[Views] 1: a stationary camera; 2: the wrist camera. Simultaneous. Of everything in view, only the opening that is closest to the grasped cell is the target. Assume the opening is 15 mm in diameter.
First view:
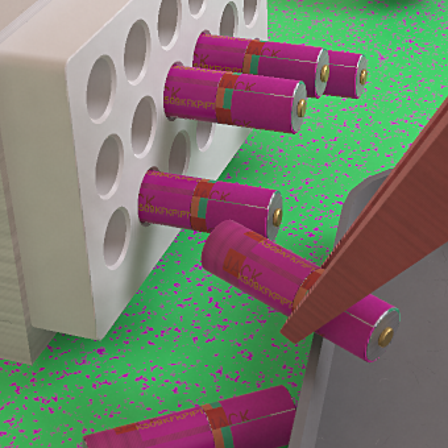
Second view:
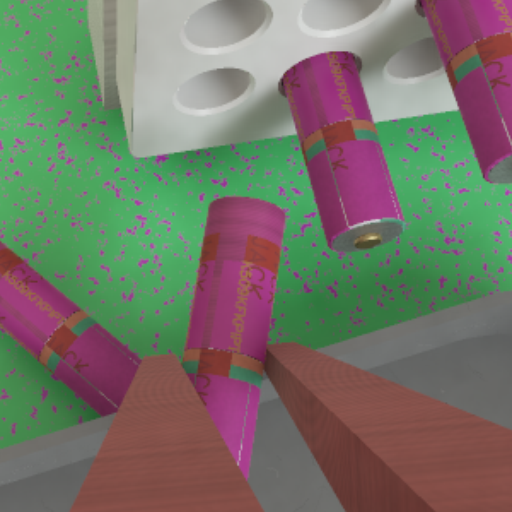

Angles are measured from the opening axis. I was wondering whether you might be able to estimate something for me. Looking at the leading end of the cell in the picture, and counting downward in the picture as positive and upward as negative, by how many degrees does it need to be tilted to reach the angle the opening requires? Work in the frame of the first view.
+16°

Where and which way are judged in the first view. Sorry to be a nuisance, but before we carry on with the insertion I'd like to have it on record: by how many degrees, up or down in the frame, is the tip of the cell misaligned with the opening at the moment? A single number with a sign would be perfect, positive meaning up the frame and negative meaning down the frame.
+16°

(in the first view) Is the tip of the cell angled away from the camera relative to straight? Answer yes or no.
yes

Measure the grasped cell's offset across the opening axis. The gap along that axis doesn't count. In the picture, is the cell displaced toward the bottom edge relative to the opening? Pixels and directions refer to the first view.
No

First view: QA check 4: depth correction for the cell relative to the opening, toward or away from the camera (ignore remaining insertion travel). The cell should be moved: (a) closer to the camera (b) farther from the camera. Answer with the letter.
b

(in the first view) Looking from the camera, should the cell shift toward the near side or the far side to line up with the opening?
Far side

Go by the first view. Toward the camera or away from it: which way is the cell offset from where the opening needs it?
Toward
